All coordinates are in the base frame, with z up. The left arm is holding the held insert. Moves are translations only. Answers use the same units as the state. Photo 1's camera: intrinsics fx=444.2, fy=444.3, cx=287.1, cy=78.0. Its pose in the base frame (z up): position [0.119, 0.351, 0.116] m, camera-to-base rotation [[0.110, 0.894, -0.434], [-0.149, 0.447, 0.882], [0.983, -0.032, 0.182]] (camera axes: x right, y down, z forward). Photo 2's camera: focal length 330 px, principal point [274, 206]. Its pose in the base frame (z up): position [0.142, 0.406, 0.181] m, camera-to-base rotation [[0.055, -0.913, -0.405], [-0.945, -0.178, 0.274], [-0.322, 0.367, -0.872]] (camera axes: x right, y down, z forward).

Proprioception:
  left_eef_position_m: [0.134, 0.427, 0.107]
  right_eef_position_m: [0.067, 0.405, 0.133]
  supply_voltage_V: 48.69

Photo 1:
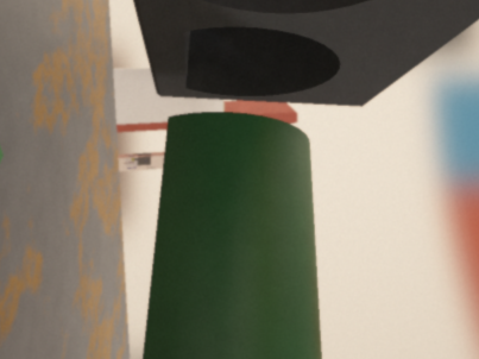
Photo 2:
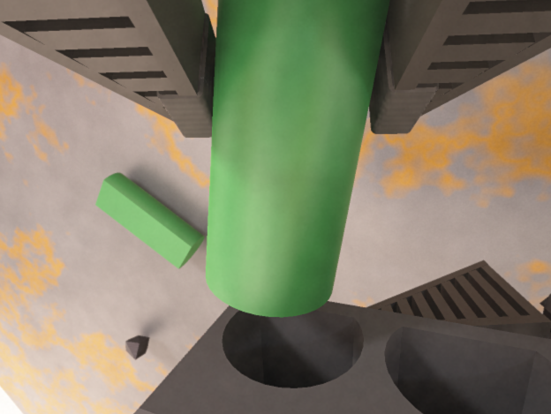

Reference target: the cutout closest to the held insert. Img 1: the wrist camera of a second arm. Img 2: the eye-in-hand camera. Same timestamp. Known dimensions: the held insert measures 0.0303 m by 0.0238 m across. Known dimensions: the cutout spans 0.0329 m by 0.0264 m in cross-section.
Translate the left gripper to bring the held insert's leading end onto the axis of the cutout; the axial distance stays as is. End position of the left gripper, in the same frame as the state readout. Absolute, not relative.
[0.135, 0.421, 0.110]
